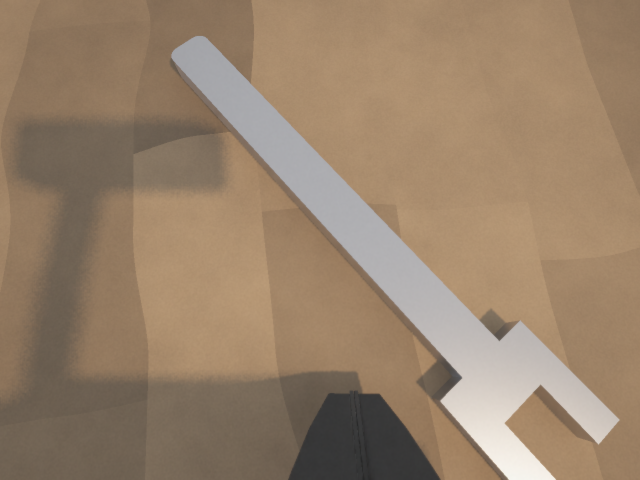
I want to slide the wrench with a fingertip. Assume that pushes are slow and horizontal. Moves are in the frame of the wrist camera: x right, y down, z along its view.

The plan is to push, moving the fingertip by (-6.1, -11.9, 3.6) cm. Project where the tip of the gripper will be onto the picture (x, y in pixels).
(200, 86)

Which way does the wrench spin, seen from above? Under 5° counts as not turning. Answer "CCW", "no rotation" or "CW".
no rotation
